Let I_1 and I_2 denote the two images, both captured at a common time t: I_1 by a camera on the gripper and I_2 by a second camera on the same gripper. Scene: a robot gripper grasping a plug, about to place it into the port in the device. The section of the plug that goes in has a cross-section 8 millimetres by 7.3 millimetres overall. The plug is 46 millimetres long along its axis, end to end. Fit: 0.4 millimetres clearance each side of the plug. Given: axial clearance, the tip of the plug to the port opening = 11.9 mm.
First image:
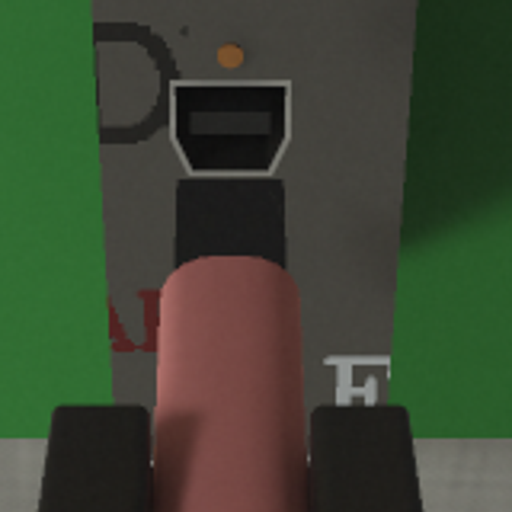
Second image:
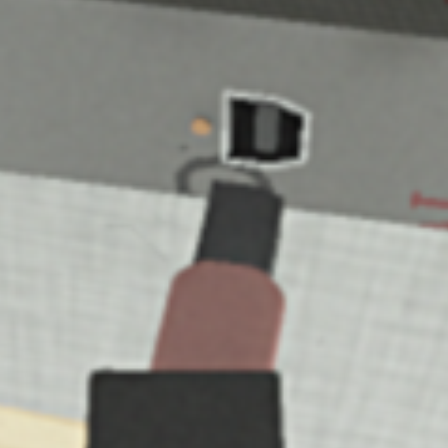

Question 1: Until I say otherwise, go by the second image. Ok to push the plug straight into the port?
Yes. It's lined up and straight, so guide it straight in.
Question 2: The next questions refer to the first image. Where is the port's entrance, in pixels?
(230, 129)
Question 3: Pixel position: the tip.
(230, 216)
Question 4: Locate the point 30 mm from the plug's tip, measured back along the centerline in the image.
(230, 485)
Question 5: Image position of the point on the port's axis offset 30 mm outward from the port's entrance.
(230, 368)
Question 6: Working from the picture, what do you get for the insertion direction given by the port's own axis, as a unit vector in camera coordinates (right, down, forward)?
[0.00, -0.71, 0.70]
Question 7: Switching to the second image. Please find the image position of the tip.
(247, 211)
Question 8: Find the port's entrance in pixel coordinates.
(265, 132)
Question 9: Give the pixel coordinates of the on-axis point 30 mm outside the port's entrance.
(217, 344)
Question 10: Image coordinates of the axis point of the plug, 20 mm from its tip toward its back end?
(214, 360)
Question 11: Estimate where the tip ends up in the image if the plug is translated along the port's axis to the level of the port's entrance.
(265, 132)
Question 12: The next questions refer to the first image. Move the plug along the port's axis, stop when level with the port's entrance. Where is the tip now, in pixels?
(230, 129)
